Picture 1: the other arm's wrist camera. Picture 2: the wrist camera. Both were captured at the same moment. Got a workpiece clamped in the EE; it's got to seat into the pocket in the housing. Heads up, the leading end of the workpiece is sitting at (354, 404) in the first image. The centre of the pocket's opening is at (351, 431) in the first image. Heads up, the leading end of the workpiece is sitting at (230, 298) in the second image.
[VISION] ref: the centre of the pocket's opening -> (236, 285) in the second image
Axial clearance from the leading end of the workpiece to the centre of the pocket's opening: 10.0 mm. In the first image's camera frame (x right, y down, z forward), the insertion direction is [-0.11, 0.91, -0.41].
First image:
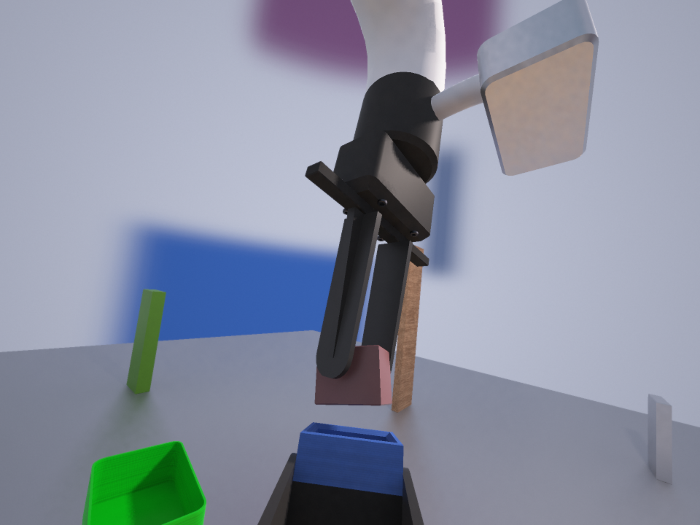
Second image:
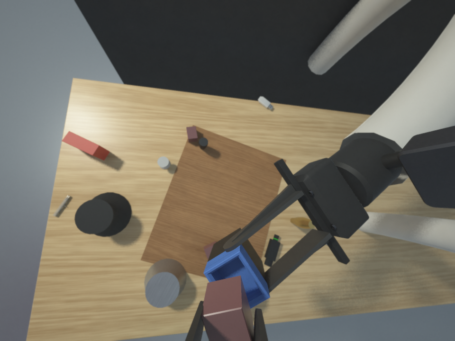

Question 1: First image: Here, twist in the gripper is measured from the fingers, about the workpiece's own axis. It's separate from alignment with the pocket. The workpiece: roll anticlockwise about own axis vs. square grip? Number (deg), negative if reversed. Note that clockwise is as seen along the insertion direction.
19

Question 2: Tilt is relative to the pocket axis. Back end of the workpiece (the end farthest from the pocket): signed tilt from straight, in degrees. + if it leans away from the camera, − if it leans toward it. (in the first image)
2°

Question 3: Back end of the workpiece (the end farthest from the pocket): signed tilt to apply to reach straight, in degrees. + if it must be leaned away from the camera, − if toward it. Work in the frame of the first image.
-2°

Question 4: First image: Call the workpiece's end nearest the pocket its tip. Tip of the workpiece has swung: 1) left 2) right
2

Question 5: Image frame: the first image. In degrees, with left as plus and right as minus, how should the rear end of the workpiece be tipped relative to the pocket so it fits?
-6°

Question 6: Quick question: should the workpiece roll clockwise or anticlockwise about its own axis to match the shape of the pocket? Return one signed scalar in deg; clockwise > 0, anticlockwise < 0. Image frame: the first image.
-18

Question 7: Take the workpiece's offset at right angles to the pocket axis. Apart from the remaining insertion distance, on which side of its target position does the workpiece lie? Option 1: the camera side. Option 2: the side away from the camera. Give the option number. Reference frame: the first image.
2
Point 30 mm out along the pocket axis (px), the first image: (358, 357)
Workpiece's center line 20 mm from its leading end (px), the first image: (354, 358)
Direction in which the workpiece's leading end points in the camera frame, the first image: [-0.01, 0.90, -0.44]
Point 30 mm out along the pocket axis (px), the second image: (234, 322)
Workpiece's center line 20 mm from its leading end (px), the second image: (229, 329)
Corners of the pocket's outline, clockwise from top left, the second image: (210, 275), (238, 258), (262, 295), (234, 312)
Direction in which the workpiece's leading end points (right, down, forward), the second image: [0.05, -0.13, 0.99]
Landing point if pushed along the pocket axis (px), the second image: (231, 288)
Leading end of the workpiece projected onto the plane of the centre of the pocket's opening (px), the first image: (352, 430)

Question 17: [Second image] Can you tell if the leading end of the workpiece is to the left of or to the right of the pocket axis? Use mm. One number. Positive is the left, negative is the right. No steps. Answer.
4

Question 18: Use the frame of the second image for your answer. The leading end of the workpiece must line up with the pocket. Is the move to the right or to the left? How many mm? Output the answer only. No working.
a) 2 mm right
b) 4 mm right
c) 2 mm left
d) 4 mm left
b

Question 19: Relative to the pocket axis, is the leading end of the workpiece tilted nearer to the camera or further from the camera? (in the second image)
Nearer

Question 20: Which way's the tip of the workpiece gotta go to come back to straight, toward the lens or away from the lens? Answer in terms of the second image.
Away
